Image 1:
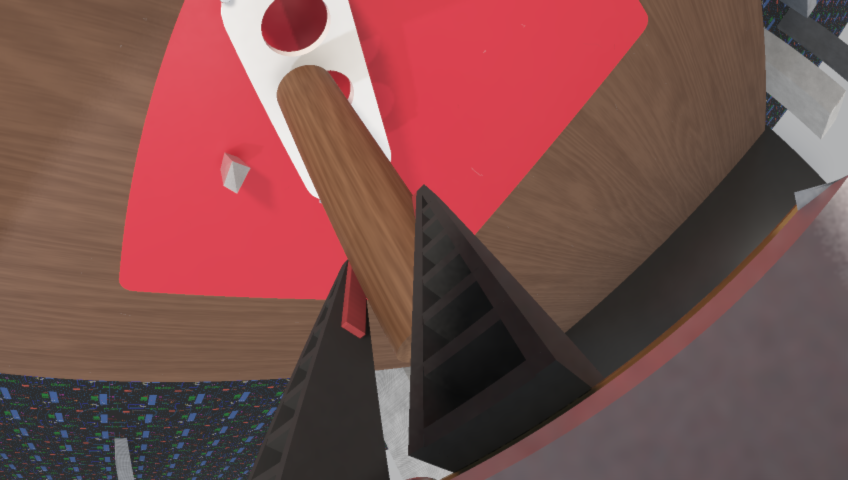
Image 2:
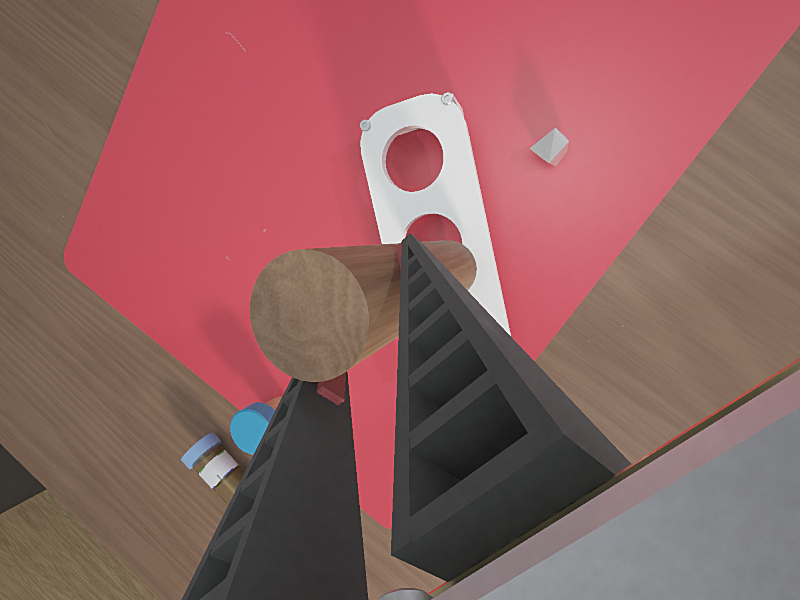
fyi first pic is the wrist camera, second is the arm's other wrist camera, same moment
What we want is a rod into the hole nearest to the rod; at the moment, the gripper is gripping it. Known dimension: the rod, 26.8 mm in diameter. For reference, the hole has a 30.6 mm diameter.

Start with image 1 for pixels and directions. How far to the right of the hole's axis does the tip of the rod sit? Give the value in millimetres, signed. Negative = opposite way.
-6.3
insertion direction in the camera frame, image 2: [0.27, -0.15, 0.95]
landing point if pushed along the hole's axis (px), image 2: [451, 267]
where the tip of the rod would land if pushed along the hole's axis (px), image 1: [301, 84]
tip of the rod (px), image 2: [448, 269]
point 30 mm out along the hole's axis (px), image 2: [415, 248]
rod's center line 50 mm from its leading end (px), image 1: [340, 155]
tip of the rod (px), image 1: [305, 91]
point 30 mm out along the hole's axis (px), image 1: [341, 130]
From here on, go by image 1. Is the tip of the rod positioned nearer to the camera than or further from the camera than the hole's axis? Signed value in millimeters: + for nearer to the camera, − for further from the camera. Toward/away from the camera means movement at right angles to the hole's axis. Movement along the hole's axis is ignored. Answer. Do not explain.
13.2
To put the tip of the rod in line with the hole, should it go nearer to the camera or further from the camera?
further
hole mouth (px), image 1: [324, 98]
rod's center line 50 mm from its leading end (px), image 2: [417, 279]
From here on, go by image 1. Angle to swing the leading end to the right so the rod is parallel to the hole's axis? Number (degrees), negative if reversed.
2
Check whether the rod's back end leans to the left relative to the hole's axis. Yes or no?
no
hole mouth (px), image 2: [431, 245]
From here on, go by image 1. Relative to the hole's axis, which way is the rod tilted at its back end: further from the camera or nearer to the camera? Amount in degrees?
further, 1 deg
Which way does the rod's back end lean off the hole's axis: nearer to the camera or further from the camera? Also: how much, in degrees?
further, 1 deg
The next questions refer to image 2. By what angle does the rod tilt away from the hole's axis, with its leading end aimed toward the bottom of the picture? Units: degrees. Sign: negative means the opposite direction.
1
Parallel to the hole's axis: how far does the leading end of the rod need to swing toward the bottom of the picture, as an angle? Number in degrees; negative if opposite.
-1
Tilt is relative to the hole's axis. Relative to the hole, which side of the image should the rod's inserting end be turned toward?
Left
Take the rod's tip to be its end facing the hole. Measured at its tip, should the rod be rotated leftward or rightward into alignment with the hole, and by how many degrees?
Leftward, 2°
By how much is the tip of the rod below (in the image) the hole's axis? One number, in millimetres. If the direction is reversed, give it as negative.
10.7
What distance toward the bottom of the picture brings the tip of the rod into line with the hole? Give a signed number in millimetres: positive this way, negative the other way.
-10.7
